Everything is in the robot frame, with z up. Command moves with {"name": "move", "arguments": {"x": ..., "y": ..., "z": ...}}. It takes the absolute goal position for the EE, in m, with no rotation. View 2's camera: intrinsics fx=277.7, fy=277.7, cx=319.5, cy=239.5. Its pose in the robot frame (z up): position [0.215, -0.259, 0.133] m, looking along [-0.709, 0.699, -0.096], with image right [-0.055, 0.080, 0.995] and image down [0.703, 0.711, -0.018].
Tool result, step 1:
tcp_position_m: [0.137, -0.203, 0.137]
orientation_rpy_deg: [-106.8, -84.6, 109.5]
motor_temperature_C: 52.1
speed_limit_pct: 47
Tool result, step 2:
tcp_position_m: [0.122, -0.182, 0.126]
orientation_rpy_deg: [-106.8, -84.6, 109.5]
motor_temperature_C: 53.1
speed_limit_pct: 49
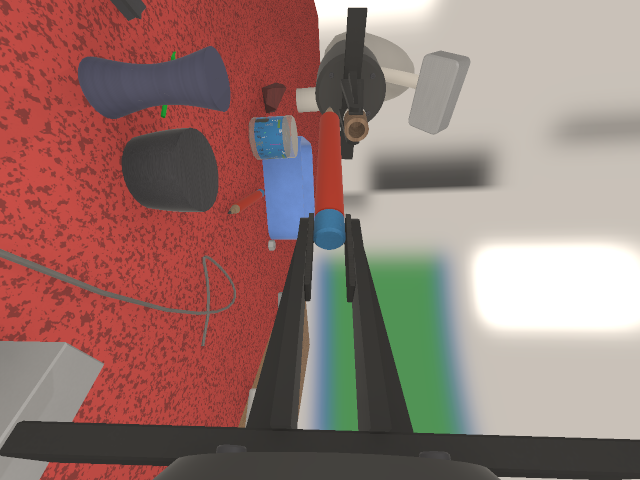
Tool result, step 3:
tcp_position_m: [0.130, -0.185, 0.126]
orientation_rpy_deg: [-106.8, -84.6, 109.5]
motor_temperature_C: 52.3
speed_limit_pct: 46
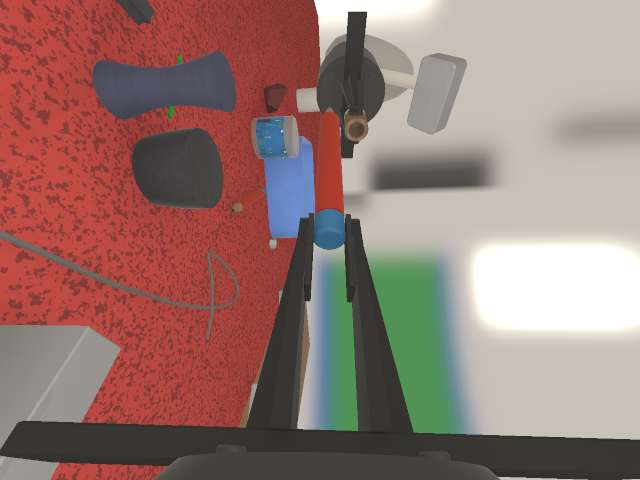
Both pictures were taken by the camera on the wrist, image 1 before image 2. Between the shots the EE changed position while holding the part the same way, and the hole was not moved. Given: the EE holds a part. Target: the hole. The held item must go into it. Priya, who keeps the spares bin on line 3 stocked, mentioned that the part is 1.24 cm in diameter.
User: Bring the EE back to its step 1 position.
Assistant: {"name": "move", "arguments": {"x": 0.137, "y": -0.203, "z": 0.137}}

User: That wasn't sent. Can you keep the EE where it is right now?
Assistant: {"name": "move", "arguments": {"x": 0.130, "y": -0.185, "z": 0.126}}

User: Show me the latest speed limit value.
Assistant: 46%
